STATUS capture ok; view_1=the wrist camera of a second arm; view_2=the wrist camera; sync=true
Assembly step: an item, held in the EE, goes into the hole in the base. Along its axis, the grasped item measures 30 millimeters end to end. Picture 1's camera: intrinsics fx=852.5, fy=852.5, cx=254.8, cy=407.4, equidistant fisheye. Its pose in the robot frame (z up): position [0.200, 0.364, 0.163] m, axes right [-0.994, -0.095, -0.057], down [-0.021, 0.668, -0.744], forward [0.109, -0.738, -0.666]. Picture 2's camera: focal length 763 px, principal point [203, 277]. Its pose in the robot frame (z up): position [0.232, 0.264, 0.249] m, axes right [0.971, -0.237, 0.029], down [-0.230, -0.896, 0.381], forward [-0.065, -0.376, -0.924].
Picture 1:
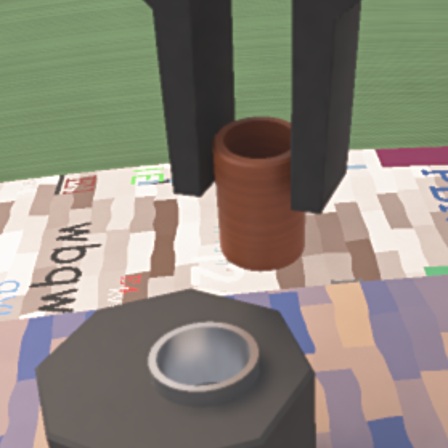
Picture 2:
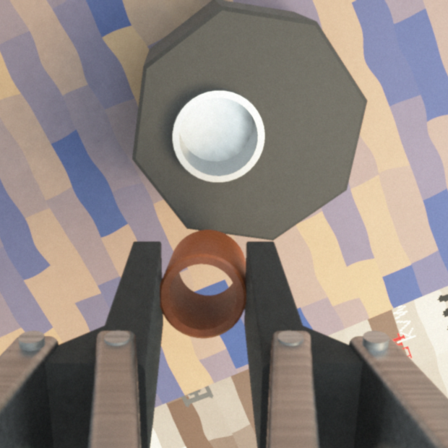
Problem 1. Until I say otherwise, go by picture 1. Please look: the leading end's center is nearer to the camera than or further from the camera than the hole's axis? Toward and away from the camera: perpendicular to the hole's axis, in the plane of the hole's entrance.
Further
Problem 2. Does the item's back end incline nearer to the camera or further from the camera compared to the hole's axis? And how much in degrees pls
Nearer, 9.2°
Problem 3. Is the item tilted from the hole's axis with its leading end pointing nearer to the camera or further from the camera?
Further
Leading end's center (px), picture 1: [262, 243]
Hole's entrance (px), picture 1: [203, 354]
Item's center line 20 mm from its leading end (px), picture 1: [260, 176]
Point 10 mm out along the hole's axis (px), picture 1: [198, 318]
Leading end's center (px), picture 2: [208, 267]
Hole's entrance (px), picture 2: [218, 137]
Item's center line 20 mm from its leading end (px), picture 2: [204, 286]
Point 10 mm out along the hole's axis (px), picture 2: [220, 145]
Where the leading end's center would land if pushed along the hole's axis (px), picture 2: [206, 254]
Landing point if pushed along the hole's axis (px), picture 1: [264, 276]
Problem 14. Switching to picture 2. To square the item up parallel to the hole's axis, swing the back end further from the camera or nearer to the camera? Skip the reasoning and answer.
Further
